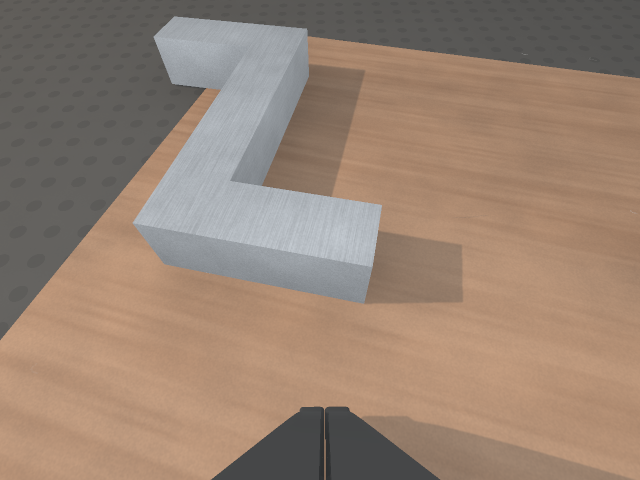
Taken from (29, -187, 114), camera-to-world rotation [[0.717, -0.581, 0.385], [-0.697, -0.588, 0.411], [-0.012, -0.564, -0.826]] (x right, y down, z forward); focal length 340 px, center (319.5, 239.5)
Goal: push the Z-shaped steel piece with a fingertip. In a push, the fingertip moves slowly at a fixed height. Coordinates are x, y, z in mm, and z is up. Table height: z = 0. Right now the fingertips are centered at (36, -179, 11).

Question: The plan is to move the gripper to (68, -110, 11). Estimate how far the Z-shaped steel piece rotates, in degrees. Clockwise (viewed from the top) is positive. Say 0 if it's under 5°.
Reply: 0

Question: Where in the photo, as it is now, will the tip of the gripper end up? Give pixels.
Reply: (257, 213)
